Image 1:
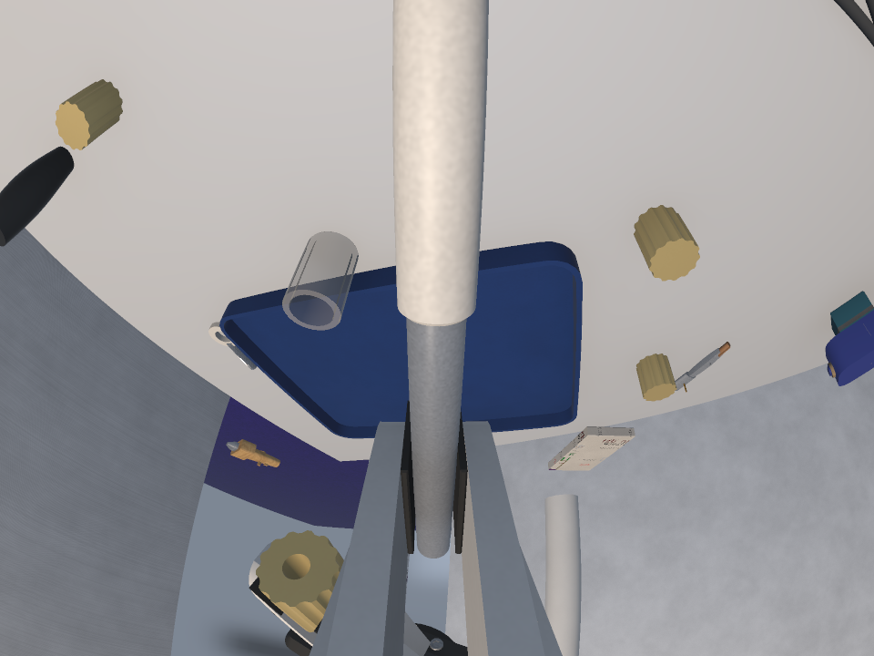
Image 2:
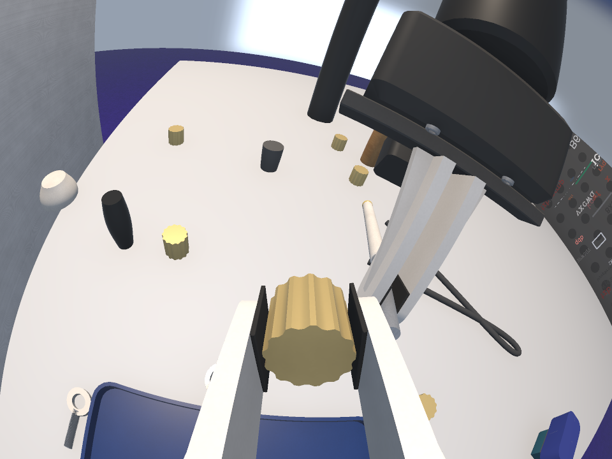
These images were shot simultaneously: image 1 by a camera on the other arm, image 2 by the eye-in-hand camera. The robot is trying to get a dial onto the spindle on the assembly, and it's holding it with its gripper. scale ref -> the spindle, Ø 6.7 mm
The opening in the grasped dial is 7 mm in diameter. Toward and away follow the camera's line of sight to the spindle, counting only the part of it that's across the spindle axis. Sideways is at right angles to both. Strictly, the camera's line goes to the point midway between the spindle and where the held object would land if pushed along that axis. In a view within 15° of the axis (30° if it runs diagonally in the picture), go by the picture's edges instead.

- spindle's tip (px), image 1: (433, 544)
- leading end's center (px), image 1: (296, 566)
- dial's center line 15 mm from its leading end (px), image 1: (320, 593)
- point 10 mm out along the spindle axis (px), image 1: (433, 563)
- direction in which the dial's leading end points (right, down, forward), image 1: [-0.14, -0.88, -0.46]
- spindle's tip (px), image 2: (390, 334)
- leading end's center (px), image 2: (308, 305)
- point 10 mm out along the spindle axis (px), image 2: (393, 356)
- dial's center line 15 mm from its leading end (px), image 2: (309, 344)
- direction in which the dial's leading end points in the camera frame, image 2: [-0.01, -0.37, 0.93]
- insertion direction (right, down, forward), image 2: [0.16, -0.36, 0.92]
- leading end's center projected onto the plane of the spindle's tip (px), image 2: (312, 289)
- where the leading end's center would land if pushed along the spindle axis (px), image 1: (286, 551)

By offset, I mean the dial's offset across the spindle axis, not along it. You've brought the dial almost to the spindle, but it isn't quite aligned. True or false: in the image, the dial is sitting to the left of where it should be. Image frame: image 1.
True

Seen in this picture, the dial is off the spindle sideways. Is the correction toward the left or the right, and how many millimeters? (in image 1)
Toward the right, 29.7 mm

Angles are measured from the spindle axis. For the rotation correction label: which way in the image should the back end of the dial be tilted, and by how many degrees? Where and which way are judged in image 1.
Left, 6.9°

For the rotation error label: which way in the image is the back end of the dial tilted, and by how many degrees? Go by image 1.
Right, 6.9°

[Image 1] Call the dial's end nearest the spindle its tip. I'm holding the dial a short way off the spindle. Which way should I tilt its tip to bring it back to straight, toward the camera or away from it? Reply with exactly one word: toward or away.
toward

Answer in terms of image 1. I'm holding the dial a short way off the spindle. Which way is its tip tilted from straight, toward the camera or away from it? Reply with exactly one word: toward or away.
away

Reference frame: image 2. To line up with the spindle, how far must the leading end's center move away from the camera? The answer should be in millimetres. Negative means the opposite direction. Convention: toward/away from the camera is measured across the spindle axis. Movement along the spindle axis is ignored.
18.1

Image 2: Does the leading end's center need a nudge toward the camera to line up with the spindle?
no

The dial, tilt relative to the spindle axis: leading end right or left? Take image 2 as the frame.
left

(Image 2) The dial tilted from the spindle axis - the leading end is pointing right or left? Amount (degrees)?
left, 9.5°
